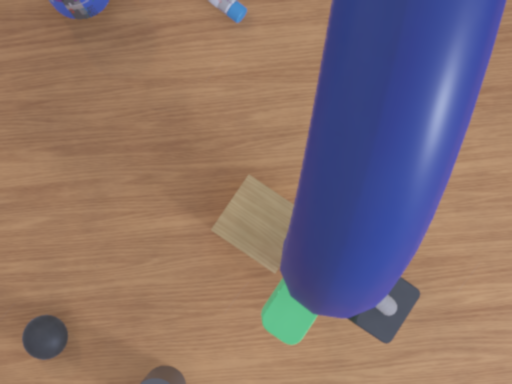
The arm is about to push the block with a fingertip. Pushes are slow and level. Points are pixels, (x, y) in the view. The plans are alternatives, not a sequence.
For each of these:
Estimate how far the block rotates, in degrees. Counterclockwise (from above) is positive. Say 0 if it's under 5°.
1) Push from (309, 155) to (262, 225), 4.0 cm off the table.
0
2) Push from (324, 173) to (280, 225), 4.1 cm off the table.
-14
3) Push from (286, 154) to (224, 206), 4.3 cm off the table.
43
